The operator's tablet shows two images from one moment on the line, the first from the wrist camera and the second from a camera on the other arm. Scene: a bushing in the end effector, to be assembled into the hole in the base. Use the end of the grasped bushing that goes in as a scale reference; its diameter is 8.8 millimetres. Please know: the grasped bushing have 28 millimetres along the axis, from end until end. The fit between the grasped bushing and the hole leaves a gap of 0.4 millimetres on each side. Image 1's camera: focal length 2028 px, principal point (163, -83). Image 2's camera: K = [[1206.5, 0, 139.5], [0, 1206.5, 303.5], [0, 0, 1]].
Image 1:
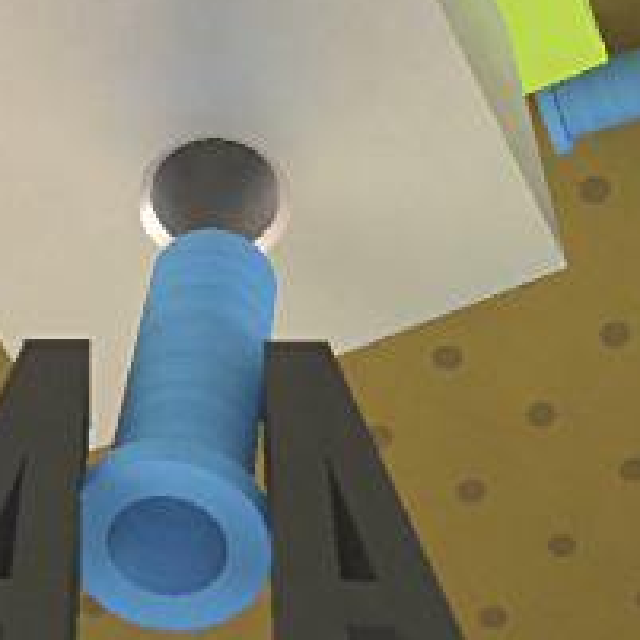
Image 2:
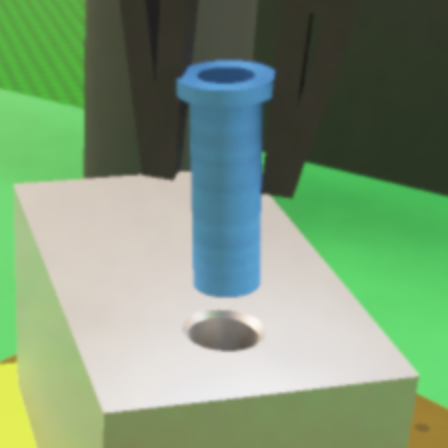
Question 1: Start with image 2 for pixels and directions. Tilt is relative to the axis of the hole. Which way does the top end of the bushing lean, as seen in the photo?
Left
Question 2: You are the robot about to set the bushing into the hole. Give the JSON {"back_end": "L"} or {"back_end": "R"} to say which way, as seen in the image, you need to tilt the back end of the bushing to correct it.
{"back_end": "R"}
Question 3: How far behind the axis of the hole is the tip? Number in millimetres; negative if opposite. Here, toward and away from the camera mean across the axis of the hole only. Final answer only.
-1.8
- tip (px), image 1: (213, 284)
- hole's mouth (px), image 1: (215, 201)
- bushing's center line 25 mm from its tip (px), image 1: (172, 516)
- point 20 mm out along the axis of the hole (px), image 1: (207, 364)
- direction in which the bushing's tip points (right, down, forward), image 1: [0.12, -0.37, 0.92]
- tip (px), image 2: (226, 282)
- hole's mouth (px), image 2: (223, 330)
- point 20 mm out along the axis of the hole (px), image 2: (234, 193)
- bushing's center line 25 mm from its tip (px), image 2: (226, 96)
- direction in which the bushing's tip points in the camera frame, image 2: [0.04, 0.89, 0.46]
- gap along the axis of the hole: 8.1 mm
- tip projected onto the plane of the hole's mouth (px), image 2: (222, 336)
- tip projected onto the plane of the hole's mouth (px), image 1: (216, 222)
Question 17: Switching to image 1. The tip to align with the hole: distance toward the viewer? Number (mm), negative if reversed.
1.8
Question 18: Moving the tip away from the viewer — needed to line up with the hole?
no
